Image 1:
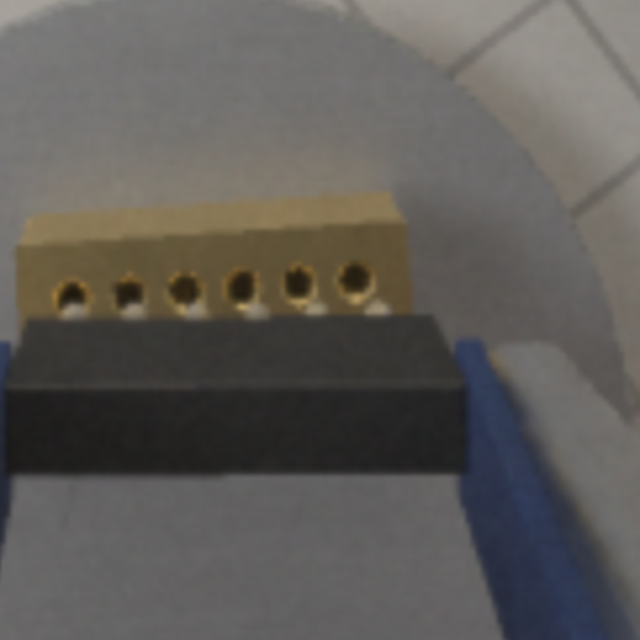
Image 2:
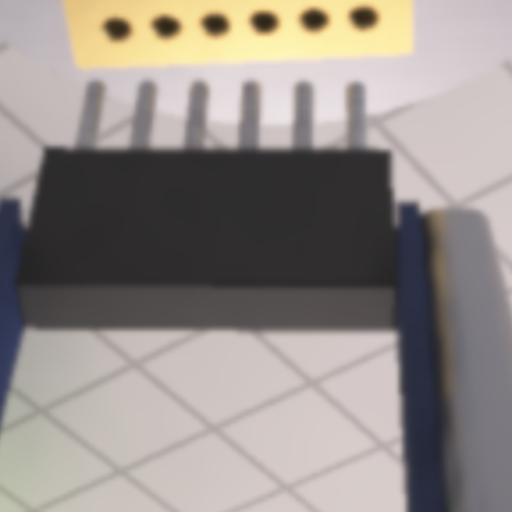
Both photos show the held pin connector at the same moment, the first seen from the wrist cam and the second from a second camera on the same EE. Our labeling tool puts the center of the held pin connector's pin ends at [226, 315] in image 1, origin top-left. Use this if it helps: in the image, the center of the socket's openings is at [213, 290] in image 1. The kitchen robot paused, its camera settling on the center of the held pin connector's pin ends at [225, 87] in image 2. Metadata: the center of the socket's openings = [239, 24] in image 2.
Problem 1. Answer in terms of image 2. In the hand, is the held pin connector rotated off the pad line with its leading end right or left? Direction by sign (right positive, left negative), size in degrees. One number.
0
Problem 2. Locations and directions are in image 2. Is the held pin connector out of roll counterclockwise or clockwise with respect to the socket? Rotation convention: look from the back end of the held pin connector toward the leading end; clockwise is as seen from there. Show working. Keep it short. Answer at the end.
Across its leading end, its midline runs from [89, 87] to [363, 88]
Matched to the socket, that would run from [90, 93] to [362, 82]
So it's rolled about 3° clockwise
So: clockwise
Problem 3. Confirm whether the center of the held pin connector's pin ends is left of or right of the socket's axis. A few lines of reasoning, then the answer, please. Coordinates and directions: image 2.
Leading end at [225, 87], socket at [239, 24]
Gap along the axis ≈ 9.5 mm
Pushed straight in, it lands at [230, 27]
Its miss has a component of 9.1 px left
Scale that way ≈ 9.75 px/mm
Offset = 9.1 / 9.75 = 0.9 mm
So: left
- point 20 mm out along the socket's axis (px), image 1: [216, 358]
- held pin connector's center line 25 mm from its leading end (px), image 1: [235, 415]
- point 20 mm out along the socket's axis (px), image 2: [230, 159]
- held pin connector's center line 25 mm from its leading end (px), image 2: [209, 282]
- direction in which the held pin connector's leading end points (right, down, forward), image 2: [0.02, -0.60, 0.80]
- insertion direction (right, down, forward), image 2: [0.01, -0.60, 0.80]
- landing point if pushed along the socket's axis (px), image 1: [224, 285]
